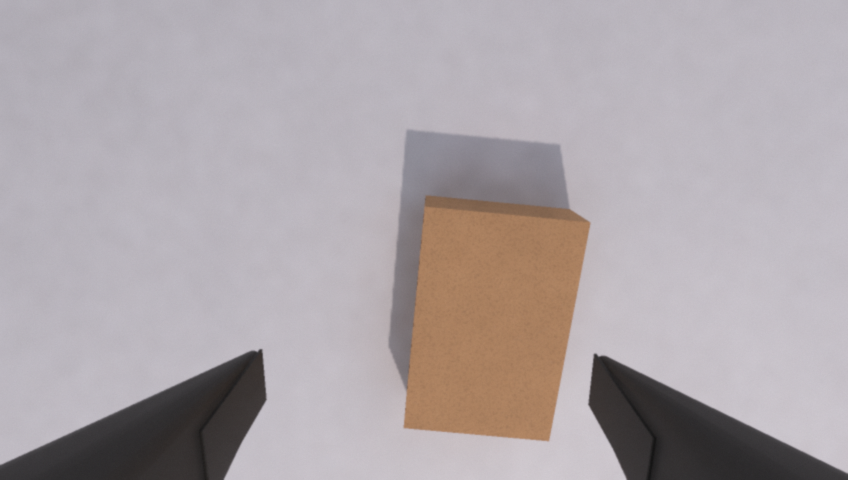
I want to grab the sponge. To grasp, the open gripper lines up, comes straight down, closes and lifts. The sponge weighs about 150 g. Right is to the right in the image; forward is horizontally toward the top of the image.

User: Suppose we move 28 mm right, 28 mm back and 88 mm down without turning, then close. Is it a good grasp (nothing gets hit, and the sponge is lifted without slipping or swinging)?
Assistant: Yes
